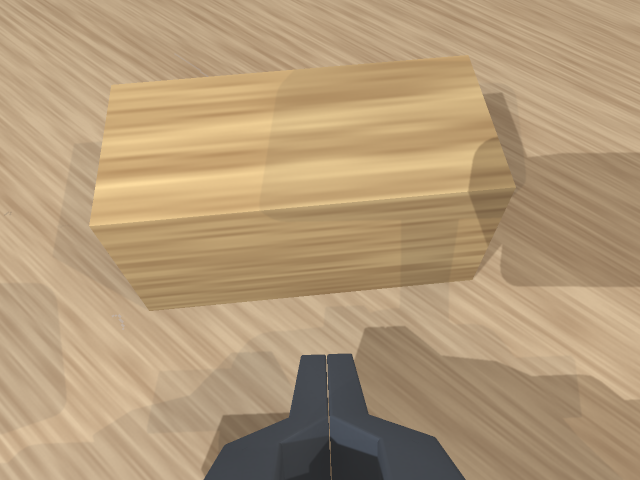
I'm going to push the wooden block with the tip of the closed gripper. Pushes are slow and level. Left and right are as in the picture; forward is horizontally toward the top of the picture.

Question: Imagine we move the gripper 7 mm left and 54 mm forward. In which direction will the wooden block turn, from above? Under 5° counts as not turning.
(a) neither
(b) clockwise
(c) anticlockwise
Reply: a

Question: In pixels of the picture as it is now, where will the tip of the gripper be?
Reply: [303, 214]

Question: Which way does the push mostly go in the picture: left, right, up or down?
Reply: up

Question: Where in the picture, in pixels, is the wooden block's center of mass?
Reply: [302, 188]

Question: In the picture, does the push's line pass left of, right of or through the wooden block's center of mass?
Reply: Through it
